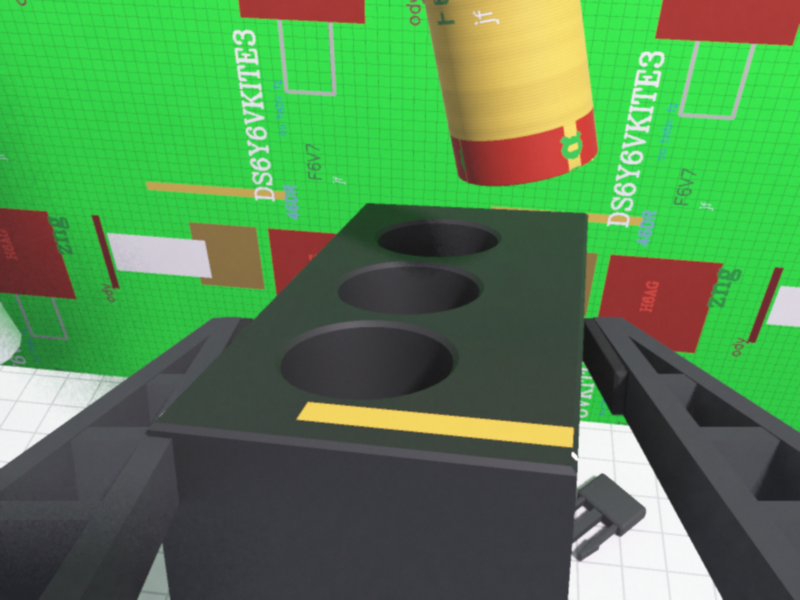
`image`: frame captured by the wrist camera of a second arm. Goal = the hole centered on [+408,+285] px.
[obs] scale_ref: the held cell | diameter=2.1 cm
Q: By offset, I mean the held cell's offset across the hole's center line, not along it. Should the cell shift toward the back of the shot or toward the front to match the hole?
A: Toward the back

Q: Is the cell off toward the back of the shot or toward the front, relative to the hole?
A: Toward the front

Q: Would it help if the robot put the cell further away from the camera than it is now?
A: Yes

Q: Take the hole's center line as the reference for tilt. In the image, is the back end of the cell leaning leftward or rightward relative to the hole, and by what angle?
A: Leftward, 11.3°

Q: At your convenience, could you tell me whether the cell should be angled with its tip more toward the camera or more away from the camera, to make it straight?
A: Toward

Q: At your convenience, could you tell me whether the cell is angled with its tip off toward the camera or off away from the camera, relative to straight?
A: Away

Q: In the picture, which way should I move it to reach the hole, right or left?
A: left

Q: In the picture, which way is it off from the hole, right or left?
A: right
